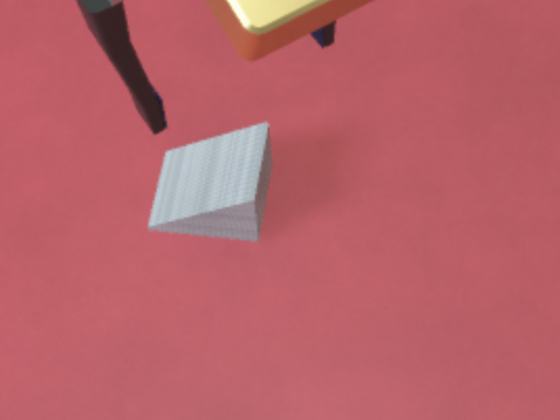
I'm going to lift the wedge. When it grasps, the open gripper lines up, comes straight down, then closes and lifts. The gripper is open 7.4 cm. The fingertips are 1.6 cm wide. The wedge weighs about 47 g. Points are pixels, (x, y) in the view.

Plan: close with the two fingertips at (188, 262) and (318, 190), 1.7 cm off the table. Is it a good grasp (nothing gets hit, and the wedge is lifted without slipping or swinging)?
No.
